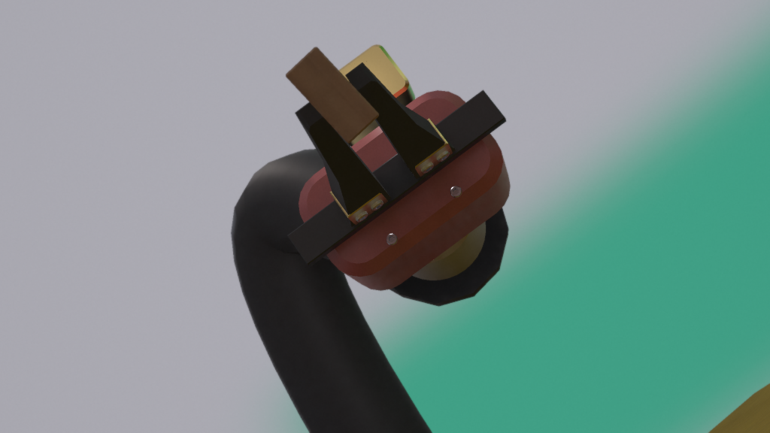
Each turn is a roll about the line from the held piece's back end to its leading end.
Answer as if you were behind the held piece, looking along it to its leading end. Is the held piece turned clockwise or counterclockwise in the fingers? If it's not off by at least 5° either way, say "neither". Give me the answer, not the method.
clockwise

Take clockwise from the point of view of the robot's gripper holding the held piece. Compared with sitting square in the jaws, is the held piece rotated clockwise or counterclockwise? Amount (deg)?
6° clockwise

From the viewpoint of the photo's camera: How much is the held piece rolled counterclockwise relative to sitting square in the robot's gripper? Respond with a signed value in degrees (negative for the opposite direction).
6

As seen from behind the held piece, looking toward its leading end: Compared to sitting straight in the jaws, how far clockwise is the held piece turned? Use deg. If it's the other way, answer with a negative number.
6
